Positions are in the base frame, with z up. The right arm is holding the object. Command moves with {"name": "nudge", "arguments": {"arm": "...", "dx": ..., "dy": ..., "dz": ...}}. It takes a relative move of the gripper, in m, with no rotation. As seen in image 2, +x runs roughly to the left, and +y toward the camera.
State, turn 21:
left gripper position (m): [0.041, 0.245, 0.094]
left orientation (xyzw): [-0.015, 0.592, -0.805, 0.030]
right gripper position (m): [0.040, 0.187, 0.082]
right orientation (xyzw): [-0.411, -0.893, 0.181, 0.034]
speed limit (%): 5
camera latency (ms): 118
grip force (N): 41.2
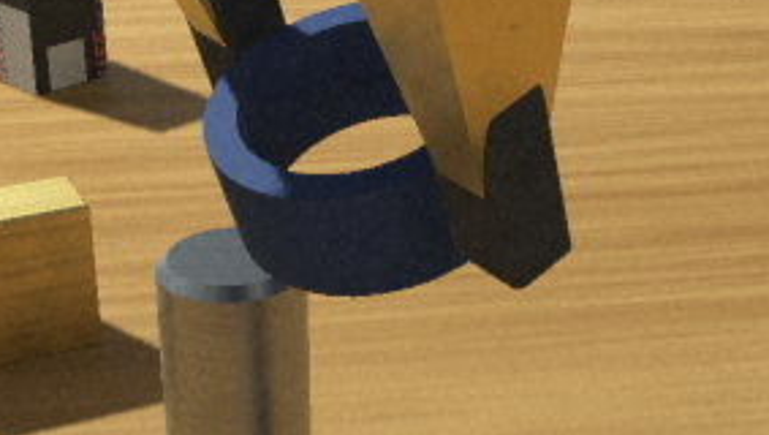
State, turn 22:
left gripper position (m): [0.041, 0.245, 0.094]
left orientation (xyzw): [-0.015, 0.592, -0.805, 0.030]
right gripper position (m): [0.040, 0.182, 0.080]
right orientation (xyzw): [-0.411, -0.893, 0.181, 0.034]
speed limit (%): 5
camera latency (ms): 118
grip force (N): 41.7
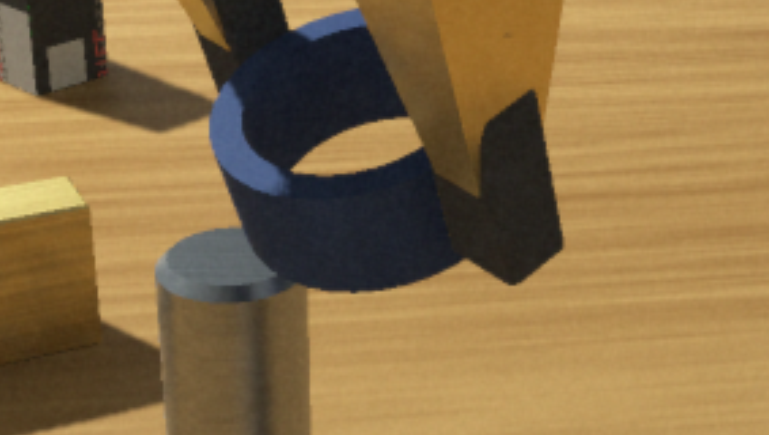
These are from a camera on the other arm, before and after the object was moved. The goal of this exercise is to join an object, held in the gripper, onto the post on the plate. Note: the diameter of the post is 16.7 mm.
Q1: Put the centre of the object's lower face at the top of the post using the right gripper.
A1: {"name": "nudge", "arguments": {"arm": "right", "dx": 0.017, "dy": -0.004, "dz": -0.010}}
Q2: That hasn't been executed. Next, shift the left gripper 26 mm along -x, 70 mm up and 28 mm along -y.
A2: {"name": "nudge", "arguments": {"arm": "left", "dx": -0.026, "dy": -0.028, "dz": 0.070}}
